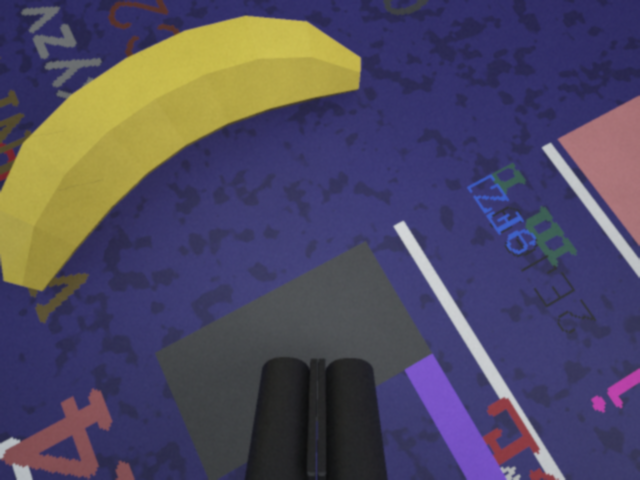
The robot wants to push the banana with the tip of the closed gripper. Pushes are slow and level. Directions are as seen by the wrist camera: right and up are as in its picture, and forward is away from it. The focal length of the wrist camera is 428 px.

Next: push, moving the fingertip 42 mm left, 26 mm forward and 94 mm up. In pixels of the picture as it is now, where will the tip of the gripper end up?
[192, 63]

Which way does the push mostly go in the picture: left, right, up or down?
up

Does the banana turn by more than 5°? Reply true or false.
true

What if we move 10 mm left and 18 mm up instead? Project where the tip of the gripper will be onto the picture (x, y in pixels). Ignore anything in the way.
[281, 304]

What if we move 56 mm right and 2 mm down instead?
[525, 378]

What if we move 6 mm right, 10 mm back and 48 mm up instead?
[342, 188]
